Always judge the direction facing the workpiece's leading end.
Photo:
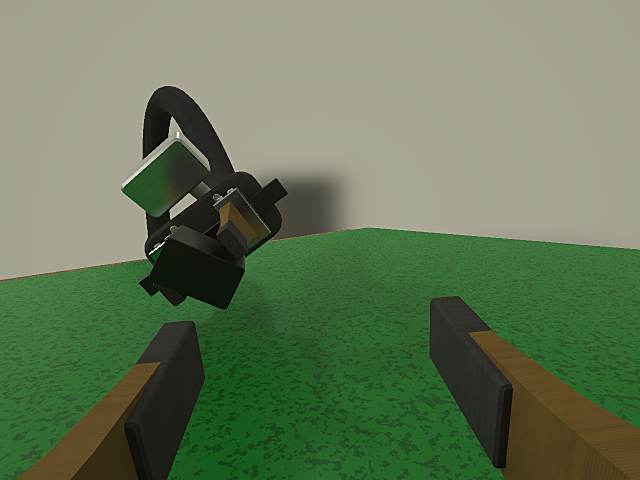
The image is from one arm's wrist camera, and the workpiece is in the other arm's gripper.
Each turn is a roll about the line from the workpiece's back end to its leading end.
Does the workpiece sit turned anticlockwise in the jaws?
yes
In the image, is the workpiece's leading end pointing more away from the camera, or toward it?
toward
